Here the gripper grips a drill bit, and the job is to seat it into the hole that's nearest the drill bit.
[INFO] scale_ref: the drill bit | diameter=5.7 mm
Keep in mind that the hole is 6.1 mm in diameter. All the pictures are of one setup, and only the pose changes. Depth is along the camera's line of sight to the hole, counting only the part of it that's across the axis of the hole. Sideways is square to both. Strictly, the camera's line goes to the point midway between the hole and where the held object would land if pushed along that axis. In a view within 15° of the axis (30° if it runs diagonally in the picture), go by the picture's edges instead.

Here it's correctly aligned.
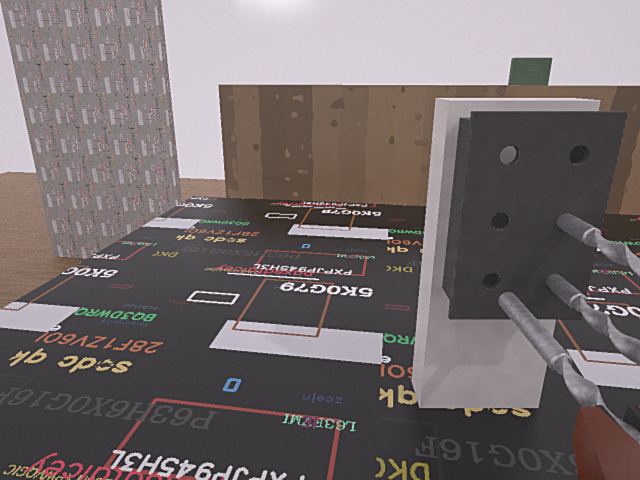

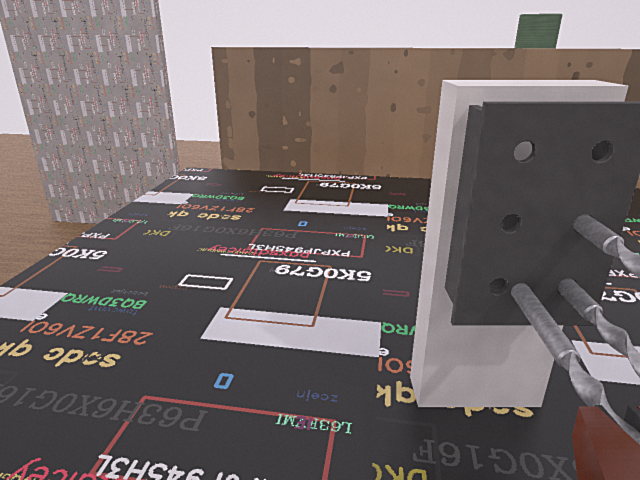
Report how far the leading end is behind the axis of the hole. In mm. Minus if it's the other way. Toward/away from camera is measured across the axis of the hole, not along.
4
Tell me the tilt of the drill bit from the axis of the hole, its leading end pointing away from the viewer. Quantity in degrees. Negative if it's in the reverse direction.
3
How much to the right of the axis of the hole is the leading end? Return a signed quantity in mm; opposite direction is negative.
5
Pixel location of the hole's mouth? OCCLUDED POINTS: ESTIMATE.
[498, 286]
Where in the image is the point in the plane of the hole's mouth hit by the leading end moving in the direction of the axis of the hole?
[517, 287]
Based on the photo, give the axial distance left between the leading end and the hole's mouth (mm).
2 mm

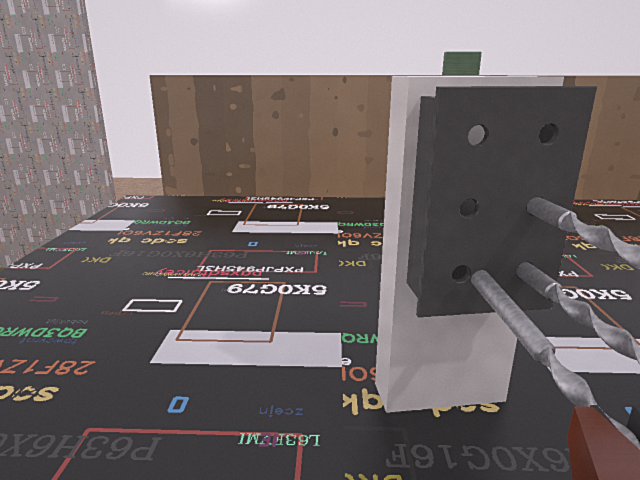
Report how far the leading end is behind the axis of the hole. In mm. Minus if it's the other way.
2
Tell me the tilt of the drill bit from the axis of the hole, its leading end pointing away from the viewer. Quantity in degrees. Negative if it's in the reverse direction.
-7
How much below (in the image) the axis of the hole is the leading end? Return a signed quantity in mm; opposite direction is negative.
-3
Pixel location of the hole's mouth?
[461, 274]
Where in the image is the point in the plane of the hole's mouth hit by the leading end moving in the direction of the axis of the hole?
[472, 270]
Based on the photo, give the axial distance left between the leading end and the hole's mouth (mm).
5 mm

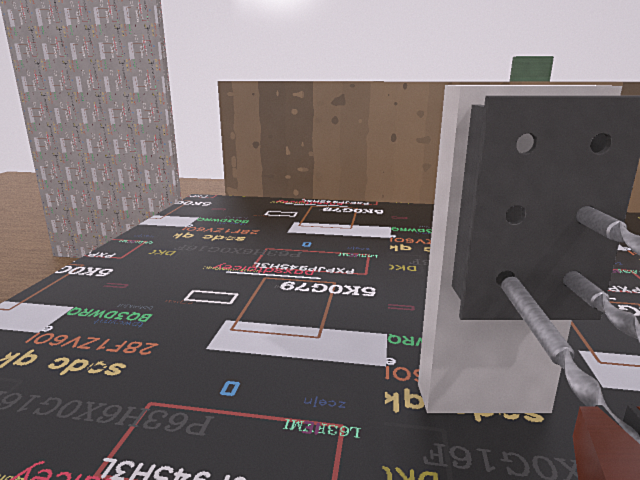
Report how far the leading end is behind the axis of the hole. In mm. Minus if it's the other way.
-1
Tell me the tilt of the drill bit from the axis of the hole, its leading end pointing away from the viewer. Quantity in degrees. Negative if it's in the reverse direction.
-4
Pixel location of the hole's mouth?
[505, 279]
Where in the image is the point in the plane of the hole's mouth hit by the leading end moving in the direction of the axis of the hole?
[503, 277]
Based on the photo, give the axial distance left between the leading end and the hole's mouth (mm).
5 mm

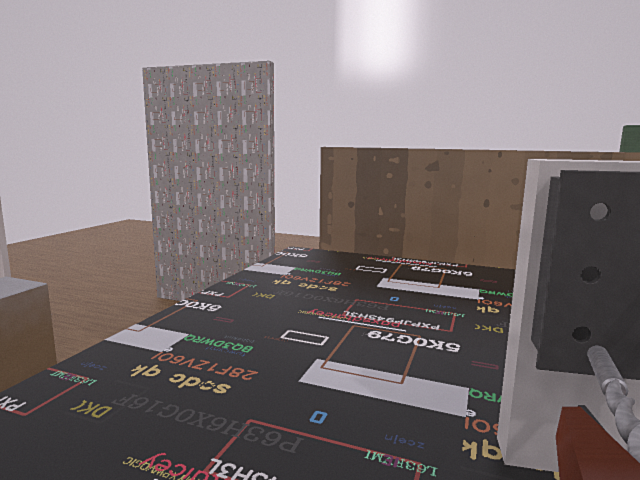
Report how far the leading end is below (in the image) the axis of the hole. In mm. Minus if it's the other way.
-1
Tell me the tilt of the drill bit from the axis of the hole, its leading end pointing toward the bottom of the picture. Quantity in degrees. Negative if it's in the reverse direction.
9
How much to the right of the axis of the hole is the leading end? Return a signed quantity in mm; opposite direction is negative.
-1
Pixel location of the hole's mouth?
[582, 334]
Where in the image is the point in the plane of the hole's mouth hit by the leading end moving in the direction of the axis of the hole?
[577, 331]
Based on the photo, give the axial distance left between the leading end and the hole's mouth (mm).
18 mm

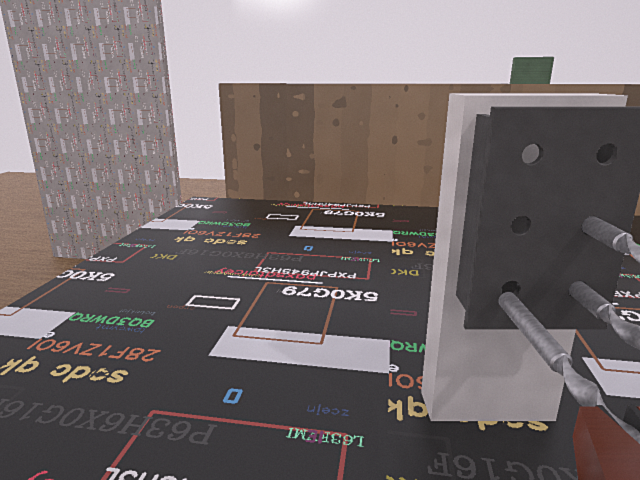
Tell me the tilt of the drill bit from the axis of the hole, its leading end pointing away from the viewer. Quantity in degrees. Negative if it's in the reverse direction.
0
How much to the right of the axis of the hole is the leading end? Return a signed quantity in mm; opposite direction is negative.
-3
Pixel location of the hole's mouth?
[510, 289]
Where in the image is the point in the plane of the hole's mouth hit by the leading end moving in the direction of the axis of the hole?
[503, 295]
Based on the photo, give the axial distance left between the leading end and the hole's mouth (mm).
3 mm

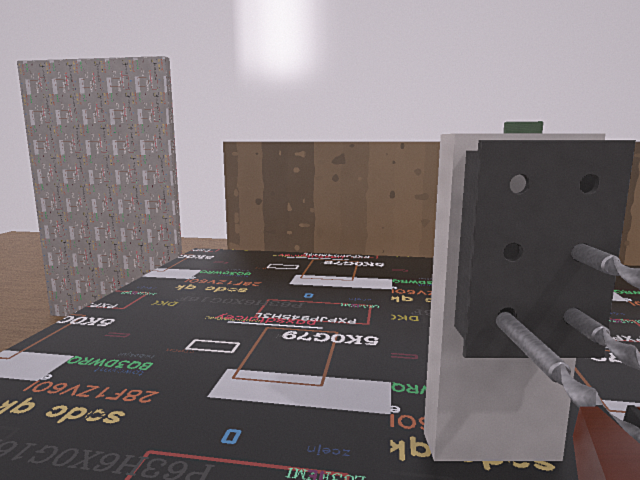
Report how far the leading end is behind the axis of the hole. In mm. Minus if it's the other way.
-2
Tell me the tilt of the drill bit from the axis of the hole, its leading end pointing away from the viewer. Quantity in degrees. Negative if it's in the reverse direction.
0
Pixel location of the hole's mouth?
[507, 316]
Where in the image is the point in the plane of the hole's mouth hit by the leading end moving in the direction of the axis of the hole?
[499, 315]
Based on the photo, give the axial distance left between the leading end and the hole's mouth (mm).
3 mm

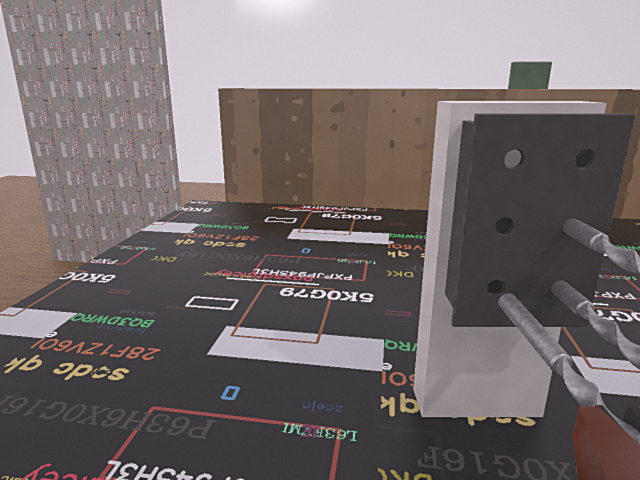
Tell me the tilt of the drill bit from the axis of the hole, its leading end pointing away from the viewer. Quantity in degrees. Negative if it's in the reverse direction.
0
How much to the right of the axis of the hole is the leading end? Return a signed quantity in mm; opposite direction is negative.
0
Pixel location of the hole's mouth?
[495, 288]
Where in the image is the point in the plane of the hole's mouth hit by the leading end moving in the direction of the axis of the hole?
[495, 288]
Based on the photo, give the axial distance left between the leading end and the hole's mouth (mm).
9 mm
